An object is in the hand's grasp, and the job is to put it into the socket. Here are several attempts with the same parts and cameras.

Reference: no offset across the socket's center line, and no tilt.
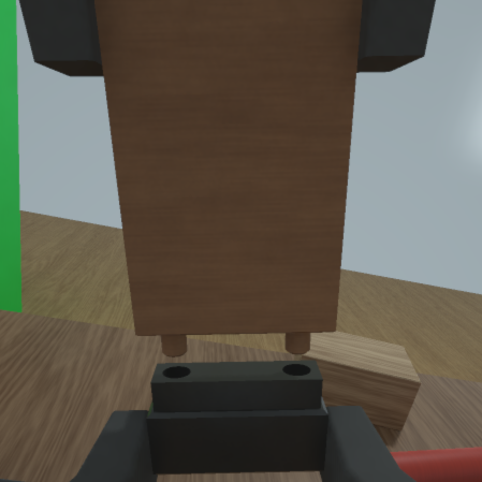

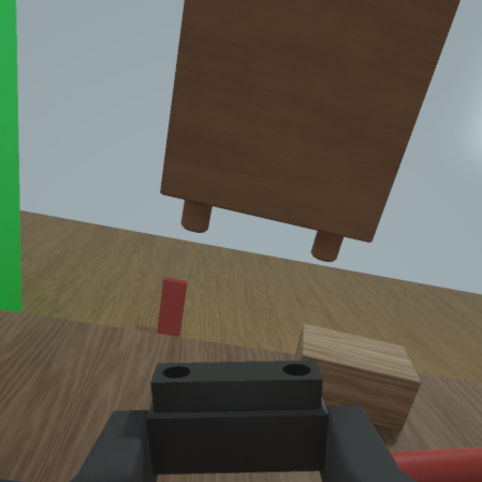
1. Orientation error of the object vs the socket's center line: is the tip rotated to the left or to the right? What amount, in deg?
14° left
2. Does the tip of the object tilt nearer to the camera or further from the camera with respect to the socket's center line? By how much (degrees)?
5° further
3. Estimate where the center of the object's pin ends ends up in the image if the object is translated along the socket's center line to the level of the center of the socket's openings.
(259, 365)
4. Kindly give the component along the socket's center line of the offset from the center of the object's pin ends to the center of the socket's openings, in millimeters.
27

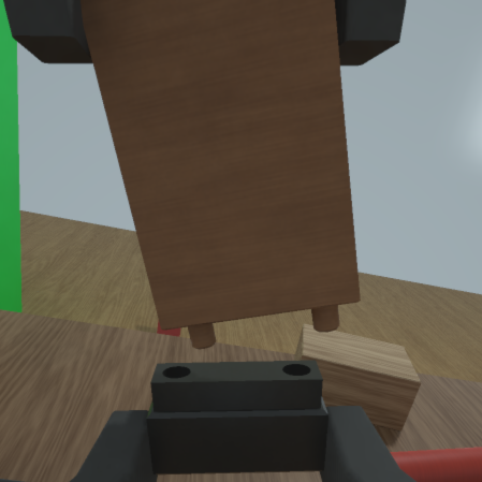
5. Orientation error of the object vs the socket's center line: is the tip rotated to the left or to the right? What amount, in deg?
10° right
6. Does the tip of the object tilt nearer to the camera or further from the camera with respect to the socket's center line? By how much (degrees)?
4° nearer
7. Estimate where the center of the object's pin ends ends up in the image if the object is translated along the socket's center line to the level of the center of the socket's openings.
(264, 370)
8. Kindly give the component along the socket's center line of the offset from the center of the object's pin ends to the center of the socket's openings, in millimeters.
8

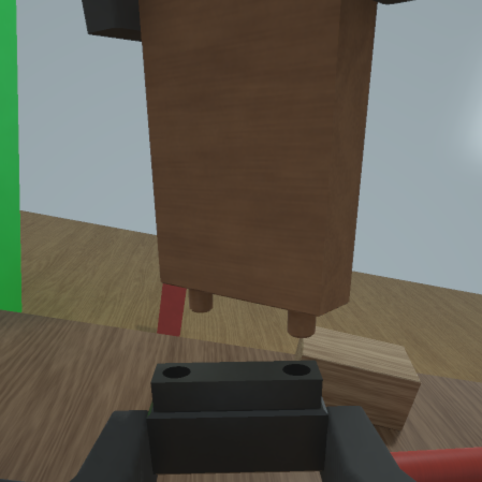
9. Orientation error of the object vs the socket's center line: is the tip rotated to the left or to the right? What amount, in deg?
1° left
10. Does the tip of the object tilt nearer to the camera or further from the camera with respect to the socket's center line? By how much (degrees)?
1° nearer
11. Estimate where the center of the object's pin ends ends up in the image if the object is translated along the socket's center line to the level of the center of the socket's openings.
(247, 370)
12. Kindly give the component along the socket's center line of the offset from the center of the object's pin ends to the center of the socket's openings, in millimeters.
12

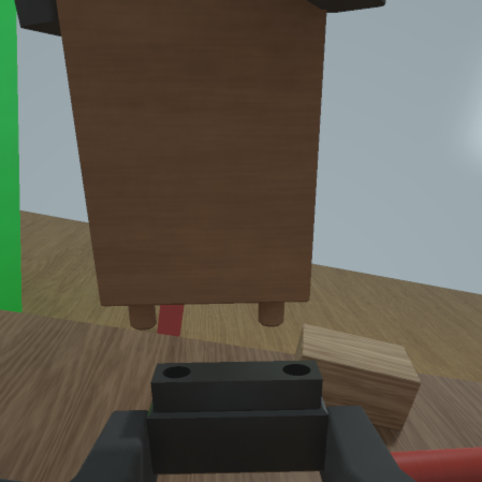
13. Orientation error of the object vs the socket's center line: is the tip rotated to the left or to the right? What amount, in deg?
0°
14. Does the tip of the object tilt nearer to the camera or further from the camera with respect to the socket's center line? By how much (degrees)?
0°
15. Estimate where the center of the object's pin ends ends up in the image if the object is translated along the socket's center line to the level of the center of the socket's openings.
(210, 372)
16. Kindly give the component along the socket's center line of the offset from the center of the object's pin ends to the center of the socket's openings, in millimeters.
11

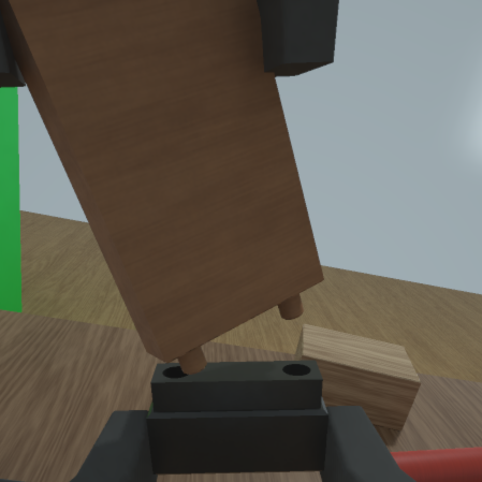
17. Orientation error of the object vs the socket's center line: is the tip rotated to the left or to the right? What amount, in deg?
17° right
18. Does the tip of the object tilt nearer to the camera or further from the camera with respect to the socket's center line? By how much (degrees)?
0°
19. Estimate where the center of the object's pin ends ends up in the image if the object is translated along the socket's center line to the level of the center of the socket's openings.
(246, 366)
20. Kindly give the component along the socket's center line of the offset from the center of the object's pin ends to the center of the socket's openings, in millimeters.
6

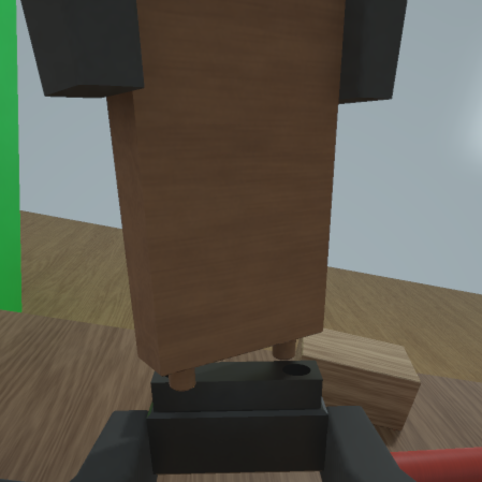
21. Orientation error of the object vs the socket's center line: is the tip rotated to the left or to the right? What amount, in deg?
0°
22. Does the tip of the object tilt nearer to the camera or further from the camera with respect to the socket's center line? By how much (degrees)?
0°
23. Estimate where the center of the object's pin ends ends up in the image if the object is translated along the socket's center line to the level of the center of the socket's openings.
(236, 371)
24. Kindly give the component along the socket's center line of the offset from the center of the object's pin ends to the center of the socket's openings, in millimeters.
0

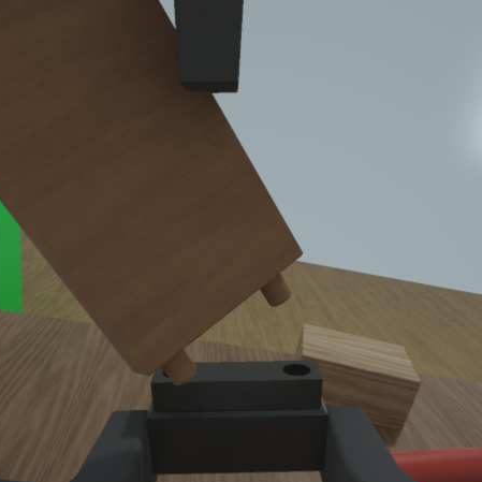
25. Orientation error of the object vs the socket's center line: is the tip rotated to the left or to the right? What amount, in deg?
32° right
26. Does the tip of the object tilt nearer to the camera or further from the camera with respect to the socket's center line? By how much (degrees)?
5° nearer
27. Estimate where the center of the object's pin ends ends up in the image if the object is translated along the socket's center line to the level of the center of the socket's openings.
(237, 379)
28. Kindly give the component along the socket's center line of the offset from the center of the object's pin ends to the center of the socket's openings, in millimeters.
9
